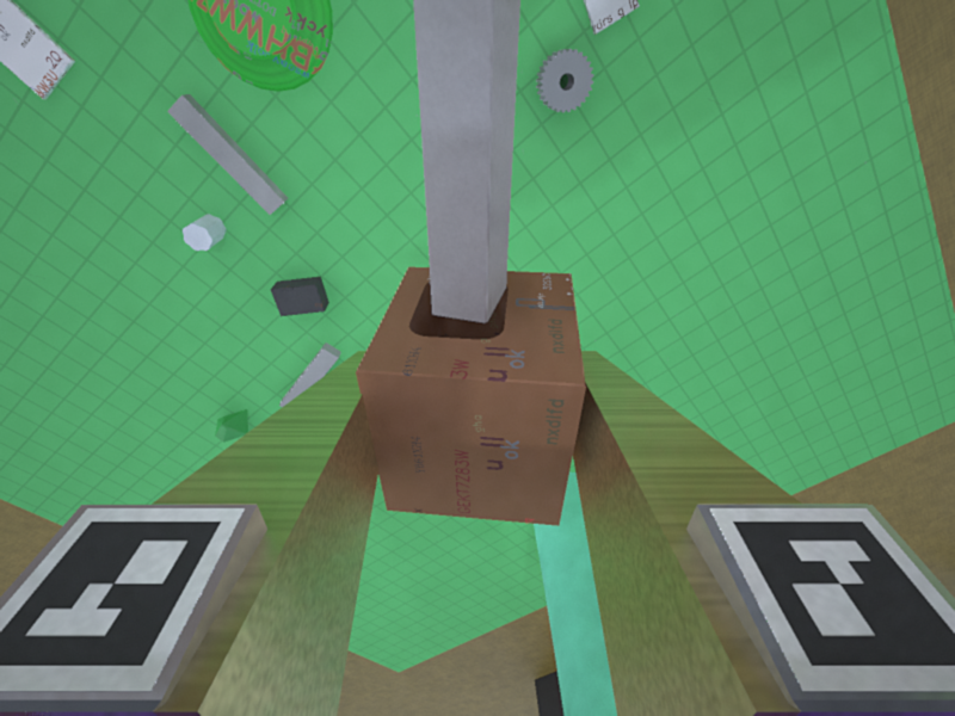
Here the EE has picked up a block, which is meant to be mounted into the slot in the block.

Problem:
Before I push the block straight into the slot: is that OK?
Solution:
No. Roll the block 11 degrees counterclockwise, as seen from its back end. Then push it straight in.
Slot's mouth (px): [461, 305]
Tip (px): [471, 299]
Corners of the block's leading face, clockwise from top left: [457, 279], [507, 285], [486, 323], [431, 314]
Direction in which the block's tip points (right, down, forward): [-0.01, 0.80, 0.60]
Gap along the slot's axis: 1.4 mm
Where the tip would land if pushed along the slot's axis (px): [471, 305]
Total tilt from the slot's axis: 2 degrees
